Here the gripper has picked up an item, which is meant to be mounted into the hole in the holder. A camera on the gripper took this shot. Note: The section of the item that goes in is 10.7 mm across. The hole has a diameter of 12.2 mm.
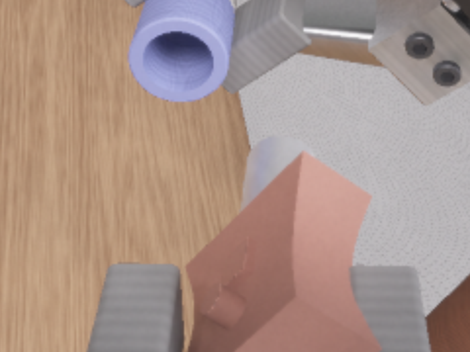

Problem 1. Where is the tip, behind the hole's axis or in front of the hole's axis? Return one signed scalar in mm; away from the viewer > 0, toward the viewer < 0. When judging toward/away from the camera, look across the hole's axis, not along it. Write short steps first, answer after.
Tip at (281, 162), hole at (178, 62)
Gap along the axis ≈ 18.1 mm
Pushed straight in, it lands at (283, 93)
Its miss has a component of 19.0 px away from the viewer
Scale that way ≈ 4.87 px/mm
Offset = 19.0 / 4.87 = 3.9 mm
Answer: 3.9

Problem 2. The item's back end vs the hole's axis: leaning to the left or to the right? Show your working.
Tip at (281, 162)
30 mm back along its center line: (268, 325)
If it were straight, that would be at (277, 325)
The difference has a component of 9.0 px to the left
At about 8.2 px/mm, that's 9.0 / 8.2 = 1.1 mm
Its back end leans asin(1.1 / 30) = 2° that way, so its tip points to the right
Answer: left

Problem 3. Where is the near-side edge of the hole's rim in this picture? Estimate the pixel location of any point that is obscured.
(181, 31)

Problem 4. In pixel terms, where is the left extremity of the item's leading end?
(249, 157)

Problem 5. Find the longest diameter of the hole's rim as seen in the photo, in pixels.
72

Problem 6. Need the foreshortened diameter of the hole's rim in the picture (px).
60

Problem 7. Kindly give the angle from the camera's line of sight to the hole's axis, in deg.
34

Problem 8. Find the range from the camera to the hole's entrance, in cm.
14.8 cm
